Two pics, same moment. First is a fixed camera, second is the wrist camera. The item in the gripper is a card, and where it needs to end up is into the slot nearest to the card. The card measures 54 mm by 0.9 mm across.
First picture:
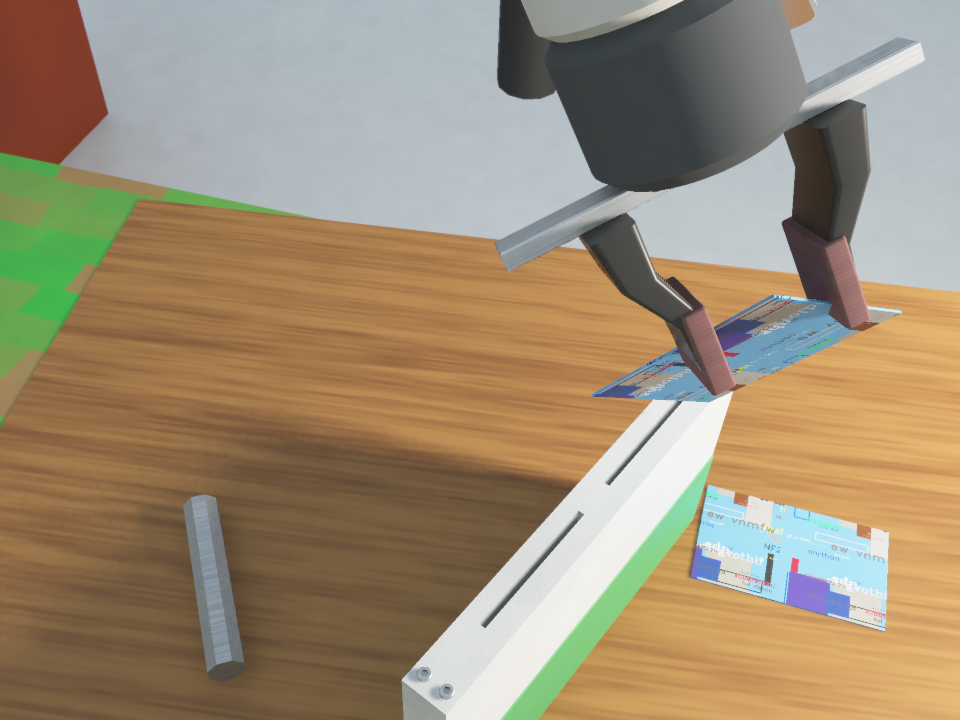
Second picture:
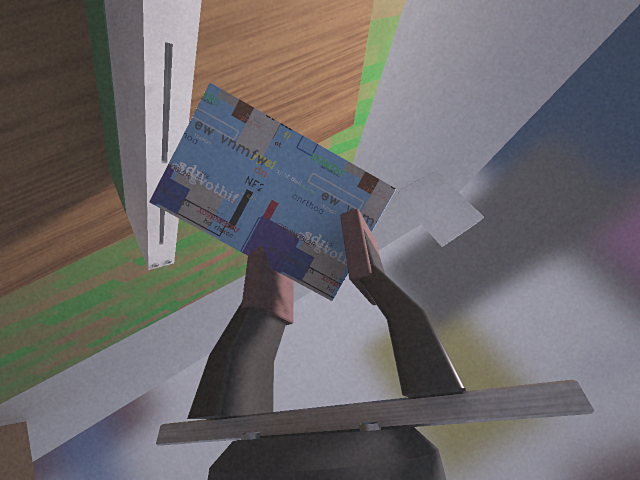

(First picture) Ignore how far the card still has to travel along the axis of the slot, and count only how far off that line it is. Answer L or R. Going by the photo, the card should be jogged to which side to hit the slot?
R
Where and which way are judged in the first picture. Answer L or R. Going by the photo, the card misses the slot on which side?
L
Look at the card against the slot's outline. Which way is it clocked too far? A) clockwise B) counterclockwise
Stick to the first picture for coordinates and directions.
A
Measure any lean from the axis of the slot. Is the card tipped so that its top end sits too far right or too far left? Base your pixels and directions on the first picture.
right
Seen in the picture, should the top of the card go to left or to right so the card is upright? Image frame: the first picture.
left
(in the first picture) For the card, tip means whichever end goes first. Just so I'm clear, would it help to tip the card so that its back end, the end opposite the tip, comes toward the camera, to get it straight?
No
